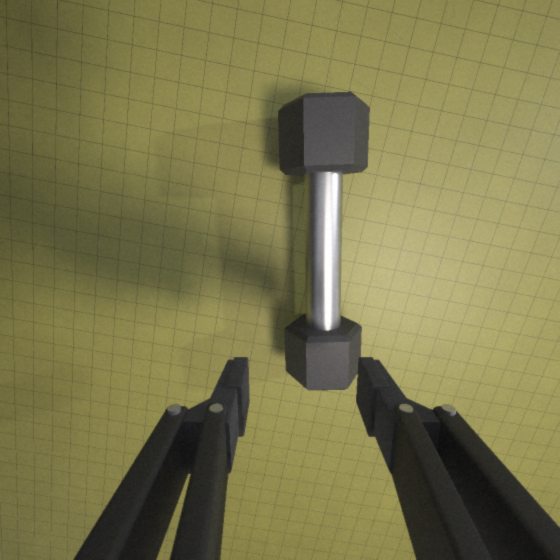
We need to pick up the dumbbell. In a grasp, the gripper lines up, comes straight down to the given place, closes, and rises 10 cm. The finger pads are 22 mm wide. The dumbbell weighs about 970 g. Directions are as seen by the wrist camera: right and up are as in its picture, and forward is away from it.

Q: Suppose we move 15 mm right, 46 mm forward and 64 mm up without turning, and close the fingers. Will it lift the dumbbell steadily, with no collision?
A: No.
